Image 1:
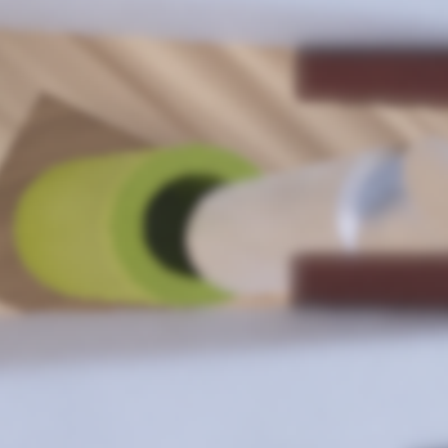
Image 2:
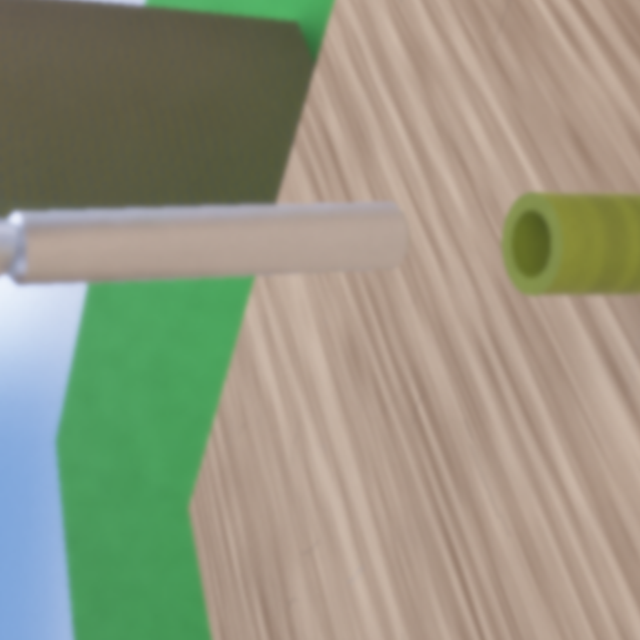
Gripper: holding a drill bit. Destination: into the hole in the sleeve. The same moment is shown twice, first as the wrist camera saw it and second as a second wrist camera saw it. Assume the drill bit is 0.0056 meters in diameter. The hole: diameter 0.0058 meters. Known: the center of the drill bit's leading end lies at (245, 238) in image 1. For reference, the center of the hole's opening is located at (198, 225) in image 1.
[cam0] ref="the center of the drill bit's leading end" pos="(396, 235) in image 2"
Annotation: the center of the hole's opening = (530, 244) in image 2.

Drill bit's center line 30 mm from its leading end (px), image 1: (394, 212)
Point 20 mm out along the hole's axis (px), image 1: (279, 224)
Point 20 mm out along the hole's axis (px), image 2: (317, 243)
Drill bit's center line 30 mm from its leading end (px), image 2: (44, 248)
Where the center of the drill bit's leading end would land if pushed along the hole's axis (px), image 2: (531, 235)
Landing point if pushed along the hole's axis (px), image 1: (195, 238)

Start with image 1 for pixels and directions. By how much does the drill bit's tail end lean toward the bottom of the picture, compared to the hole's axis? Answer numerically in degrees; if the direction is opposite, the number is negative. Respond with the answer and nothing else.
-2

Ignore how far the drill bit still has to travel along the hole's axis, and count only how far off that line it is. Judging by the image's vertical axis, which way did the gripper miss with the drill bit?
Down

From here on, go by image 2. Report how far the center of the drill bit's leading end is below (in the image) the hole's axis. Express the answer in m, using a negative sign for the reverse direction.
-0.001

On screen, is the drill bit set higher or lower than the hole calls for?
higher

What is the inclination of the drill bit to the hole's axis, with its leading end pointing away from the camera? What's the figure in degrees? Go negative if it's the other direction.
0
